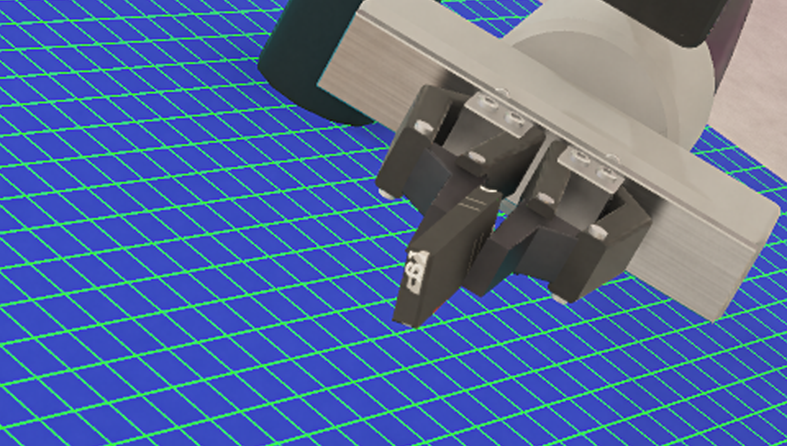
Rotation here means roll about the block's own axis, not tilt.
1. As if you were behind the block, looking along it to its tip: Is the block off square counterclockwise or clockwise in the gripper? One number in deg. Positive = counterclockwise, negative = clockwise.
-15
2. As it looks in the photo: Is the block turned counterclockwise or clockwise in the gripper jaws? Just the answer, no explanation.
counterclockwise
